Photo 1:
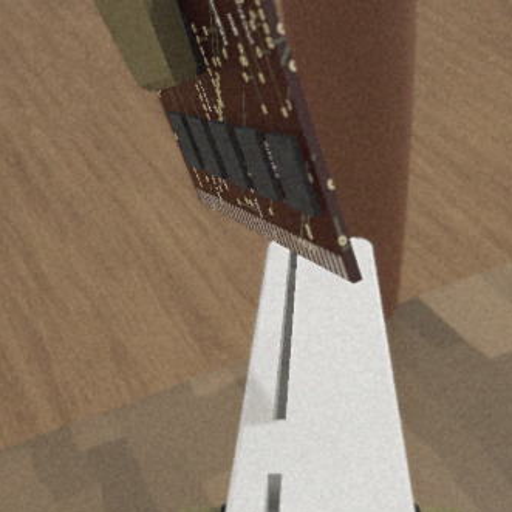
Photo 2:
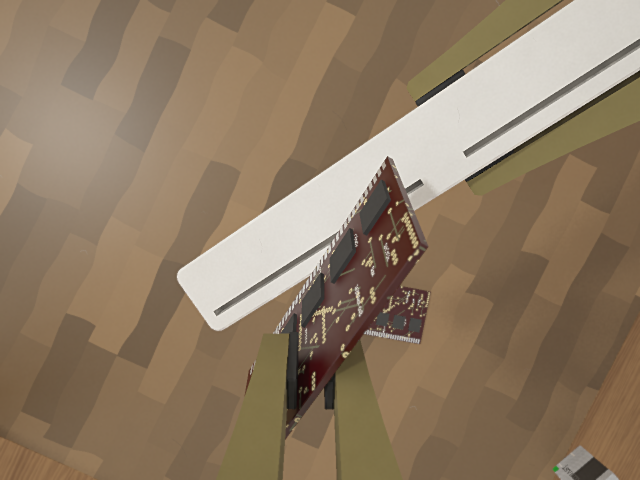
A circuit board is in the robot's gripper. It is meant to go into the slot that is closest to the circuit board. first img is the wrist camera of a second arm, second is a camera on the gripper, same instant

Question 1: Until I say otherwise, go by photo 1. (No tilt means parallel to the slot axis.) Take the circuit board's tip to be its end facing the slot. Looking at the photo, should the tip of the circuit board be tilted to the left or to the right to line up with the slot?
To the left.
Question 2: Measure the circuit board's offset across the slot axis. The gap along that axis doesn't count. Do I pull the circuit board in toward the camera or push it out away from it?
Push it out away from the camera, 1.3 mm.
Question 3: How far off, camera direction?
1.3 mm too close to the camera.
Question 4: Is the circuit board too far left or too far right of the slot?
left
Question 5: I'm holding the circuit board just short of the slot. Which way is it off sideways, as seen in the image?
Left.
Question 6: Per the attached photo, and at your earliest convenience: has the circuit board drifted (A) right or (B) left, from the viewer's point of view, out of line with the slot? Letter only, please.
B
